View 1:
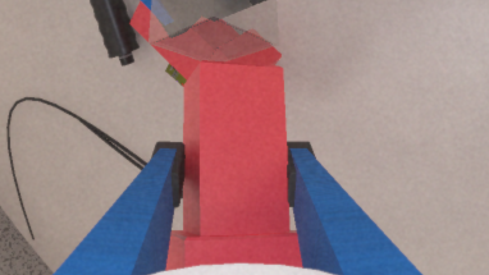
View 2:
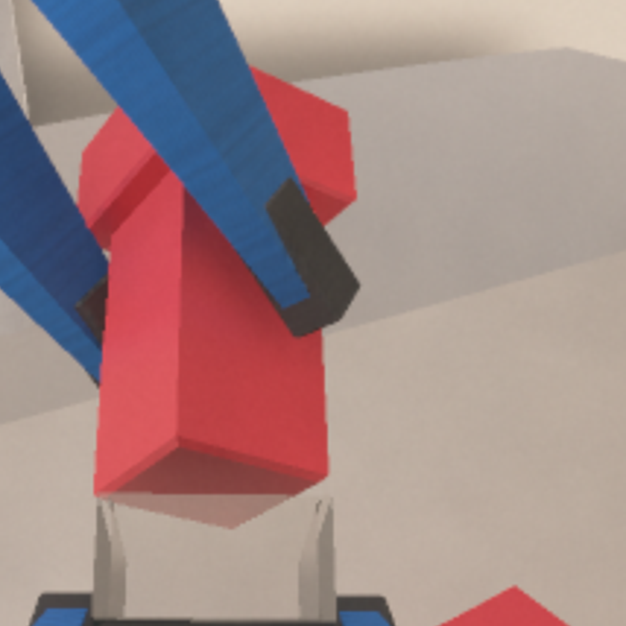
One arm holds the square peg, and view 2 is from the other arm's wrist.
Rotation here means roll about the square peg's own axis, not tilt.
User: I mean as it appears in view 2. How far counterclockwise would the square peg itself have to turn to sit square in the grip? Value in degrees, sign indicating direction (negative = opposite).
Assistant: -15.8
